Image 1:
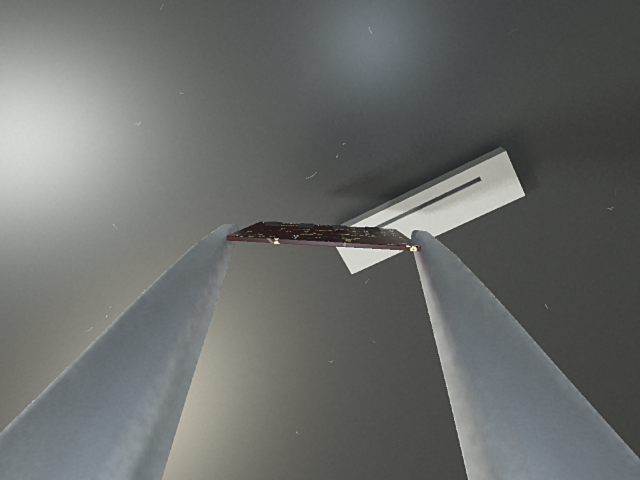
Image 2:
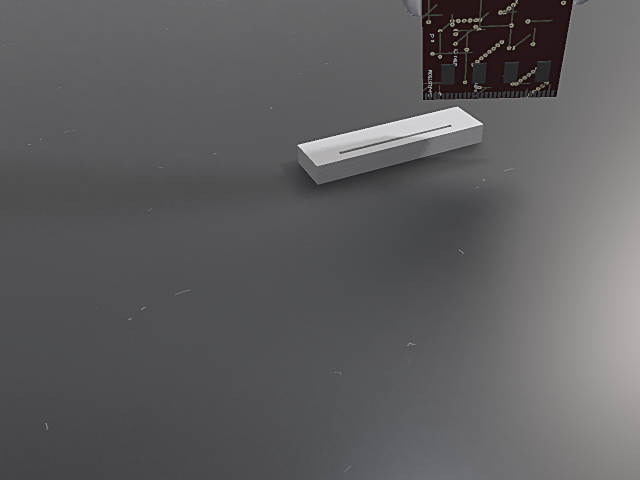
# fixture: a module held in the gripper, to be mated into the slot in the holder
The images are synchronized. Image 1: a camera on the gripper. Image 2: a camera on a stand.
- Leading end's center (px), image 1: (327,226)
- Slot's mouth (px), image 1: (419,207)
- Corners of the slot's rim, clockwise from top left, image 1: (362,232), (478,177), (480,180), (364,235)
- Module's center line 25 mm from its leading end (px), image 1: (326,231)
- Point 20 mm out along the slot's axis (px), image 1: (423,221)
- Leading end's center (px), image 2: (488,97)
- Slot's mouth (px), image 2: (396,138)
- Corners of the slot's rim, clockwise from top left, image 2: (339,151), (448,124), (450,126), (341,153)
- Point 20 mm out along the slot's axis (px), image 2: (397,100)
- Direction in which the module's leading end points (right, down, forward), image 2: [0.12, 0.62, 0.77]
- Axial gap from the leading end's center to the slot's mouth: 19.9 mm
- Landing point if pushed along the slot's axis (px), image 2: (484,135)
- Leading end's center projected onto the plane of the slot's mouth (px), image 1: (330,212)

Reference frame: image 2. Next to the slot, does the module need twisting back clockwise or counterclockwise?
counterclockwise

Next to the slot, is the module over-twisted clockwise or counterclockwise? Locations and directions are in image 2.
clockwise

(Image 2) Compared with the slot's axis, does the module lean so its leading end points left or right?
Right

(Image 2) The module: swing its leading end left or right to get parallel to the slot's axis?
Left

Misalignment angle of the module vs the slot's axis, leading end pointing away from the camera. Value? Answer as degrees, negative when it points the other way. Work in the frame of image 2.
16

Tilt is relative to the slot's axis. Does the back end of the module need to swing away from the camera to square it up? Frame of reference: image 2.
Yes

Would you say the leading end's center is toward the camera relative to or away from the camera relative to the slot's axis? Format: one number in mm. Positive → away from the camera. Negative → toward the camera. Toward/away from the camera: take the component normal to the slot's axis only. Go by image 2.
7.3

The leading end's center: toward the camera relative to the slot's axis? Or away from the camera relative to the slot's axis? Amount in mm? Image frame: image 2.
7.3 mm away

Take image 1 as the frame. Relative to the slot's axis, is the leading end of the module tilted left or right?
Left

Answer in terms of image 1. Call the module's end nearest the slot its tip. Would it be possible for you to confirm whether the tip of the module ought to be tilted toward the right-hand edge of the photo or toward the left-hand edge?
It ought to be tilted toward the right-hand edge.

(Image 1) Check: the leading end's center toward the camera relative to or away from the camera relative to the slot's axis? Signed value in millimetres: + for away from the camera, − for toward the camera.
1.7

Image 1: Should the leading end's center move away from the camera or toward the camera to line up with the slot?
Toward
